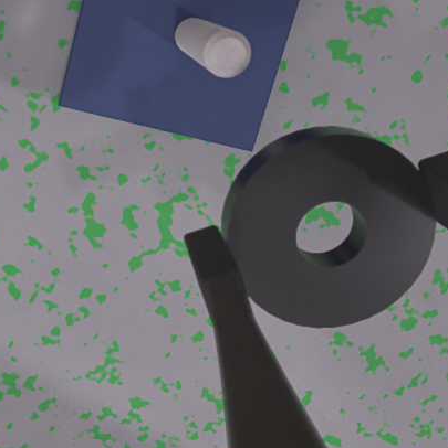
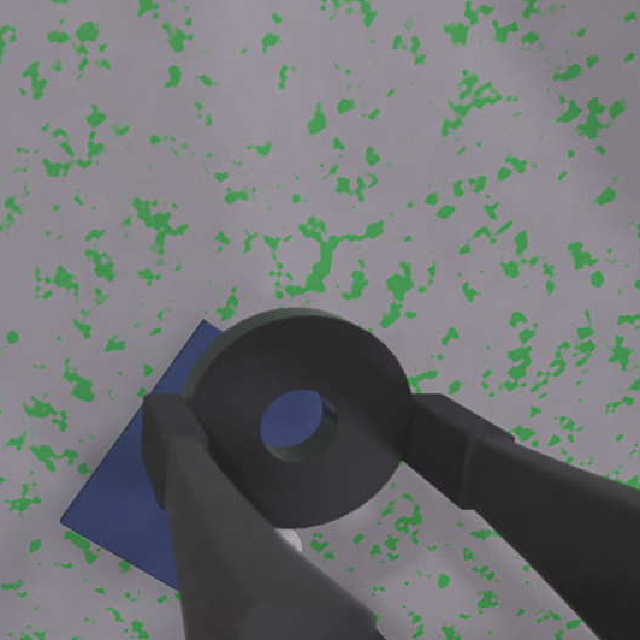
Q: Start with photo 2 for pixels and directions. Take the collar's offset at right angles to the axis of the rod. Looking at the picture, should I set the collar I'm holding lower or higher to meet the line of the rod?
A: lower
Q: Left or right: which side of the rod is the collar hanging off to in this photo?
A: left
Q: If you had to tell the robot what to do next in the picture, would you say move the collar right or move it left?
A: I'd say move it right.
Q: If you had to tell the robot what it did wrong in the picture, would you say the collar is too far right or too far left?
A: I'd say it's too far left.
